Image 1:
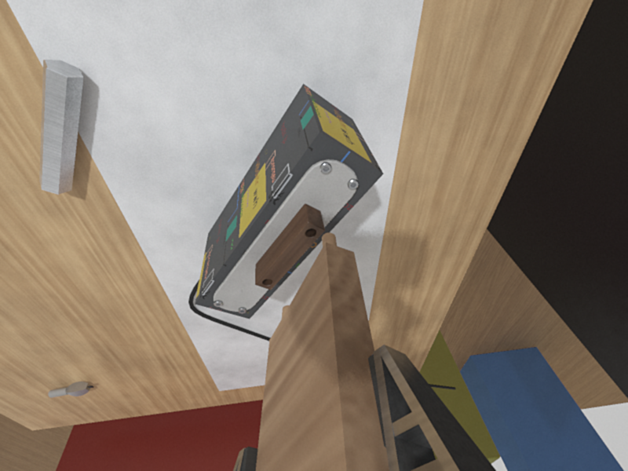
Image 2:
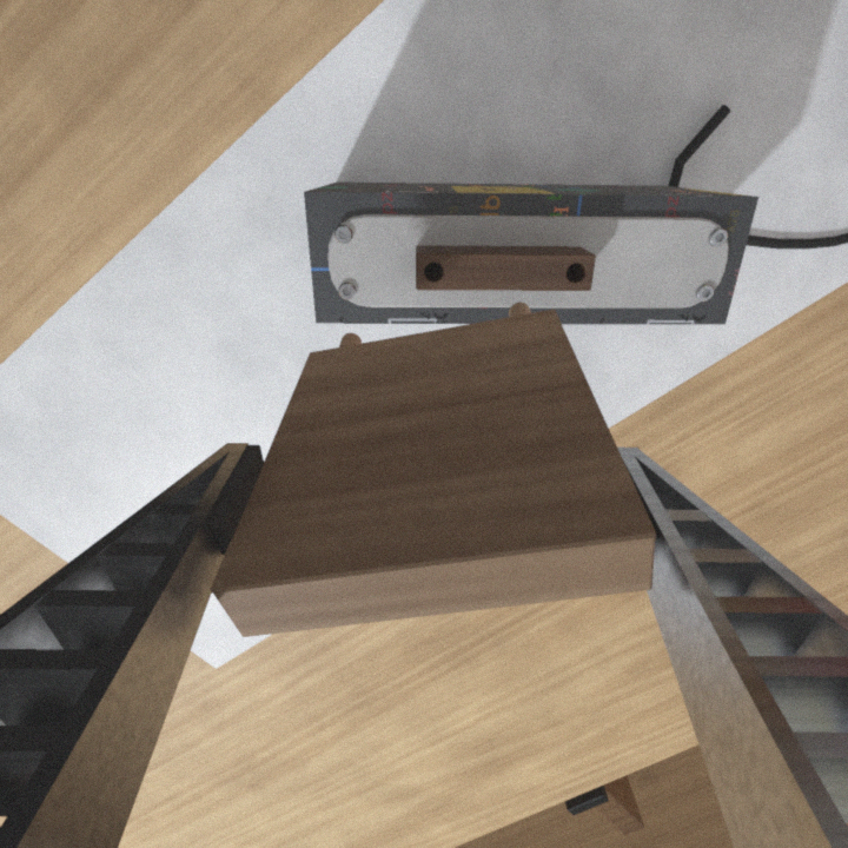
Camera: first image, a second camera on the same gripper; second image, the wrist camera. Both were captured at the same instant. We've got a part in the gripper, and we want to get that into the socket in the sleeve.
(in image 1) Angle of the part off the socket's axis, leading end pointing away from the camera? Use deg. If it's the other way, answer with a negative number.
7
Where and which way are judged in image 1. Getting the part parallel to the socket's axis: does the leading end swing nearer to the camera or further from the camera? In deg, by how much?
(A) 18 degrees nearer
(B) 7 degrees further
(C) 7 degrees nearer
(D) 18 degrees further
C
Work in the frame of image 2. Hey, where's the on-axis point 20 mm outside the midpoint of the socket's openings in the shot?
[516, 287]
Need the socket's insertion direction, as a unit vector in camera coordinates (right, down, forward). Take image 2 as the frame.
[-0.03, -0.45, 0.89]
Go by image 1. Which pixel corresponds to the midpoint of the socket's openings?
[287, 259]
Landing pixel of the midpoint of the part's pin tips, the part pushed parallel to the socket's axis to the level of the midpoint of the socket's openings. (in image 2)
[431, 297]
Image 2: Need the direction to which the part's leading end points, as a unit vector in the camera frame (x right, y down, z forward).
[0.00, -0.58, 0.81]
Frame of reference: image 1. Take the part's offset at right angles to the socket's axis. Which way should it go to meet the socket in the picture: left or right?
Left
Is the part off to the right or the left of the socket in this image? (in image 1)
The right
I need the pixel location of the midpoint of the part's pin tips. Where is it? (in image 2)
[433, 326]
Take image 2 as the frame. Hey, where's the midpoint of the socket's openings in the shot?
[505, 272]
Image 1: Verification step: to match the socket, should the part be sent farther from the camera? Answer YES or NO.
YES
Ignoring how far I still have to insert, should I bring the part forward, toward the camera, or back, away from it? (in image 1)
I should bring it back.
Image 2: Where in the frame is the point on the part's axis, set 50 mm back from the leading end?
[432, 452]
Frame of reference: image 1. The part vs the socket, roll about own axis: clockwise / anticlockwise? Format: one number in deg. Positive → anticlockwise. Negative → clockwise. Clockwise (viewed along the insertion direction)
12
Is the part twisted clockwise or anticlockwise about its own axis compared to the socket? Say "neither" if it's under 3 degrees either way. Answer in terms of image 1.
Anticlockwise
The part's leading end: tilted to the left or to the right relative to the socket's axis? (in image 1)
Right
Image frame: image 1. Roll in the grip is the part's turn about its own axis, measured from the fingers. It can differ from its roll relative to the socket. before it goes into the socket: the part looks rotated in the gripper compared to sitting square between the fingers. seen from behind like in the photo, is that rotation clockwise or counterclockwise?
counterclockwise
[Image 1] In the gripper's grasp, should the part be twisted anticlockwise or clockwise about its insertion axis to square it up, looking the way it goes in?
Clockwise
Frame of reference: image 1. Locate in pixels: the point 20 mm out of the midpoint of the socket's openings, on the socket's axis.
[290, 289]
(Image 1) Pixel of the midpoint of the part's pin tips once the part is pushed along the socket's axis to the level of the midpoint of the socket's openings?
[299, 226]
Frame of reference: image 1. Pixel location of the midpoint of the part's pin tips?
[306, 275]
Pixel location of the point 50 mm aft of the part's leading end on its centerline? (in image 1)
[307, 402]
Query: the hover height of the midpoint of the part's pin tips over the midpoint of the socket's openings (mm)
31 mm
